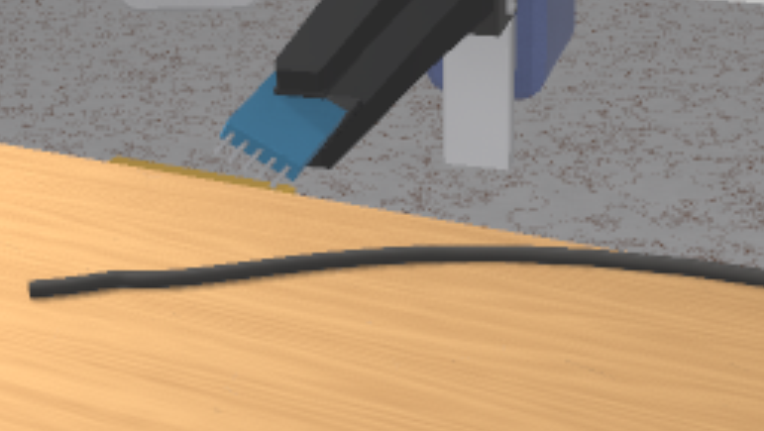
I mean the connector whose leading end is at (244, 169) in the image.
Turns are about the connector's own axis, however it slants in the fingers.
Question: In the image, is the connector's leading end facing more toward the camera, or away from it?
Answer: Toward
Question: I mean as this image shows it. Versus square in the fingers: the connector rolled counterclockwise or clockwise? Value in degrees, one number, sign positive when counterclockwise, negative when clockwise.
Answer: -27.8
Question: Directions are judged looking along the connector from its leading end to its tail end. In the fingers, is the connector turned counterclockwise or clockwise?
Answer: Clockwise
